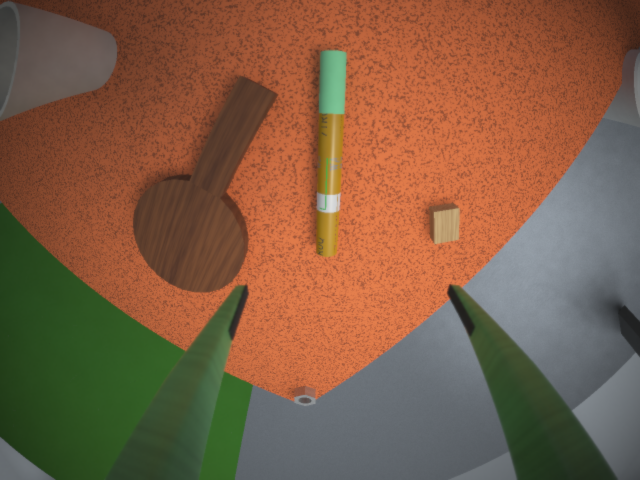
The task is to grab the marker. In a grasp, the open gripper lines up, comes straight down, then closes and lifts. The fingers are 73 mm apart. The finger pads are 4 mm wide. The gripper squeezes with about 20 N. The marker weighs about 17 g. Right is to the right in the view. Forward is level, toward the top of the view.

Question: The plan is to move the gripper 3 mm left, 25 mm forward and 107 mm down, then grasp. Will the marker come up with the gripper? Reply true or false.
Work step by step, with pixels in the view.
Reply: Open fingertips: [280, 158] and [388, 159]
Their height above the table: 7 mm
Way in: clear.
The fingers overlap it by 10 mm from their tips.
Width at the pads: 15 mm
Once gripped, the pads press on it head-on.
Weight: about 17 g
Center of mass: [330, 158], 0 mm horizontally from the middle of where it's gripped
The pads can hold that.
Answer: true
